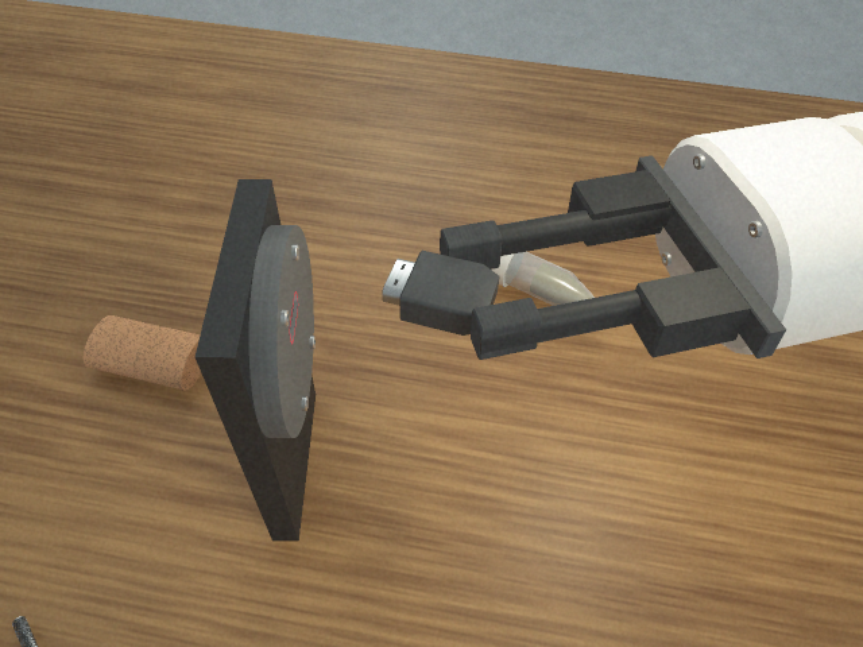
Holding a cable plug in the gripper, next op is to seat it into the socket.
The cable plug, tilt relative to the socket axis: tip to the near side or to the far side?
far side
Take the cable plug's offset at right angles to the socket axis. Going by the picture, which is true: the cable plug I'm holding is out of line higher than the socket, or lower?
higher
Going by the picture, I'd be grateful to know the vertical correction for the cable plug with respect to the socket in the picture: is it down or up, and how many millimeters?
Down, 12.5 mm
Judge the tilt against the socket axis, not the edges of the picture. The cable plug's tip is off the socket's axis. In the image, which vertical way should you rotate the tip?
Down
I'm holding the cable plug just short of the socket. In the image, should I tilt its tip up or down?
Down
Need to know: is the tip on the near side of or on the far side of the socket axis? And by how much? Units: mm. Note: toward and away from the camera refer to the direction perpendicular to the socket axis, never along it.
Can't tell exactly from this view: somewhere between 11.0 mm to the near side and 0.0 mm. A closer look or another angle would help.
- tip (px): [390, 279]
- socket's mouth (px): [293, 317]
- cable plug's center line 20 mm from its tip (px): [450, 293]
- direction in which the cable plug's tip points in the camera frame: [-0.96, -0.23, 0.16]
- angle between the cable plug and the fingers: 31°
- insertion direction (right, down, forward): [-1.00, -0.01, -0.01]
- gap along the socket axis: 31.1 mm
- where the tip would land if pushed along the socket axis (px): [292, 278]
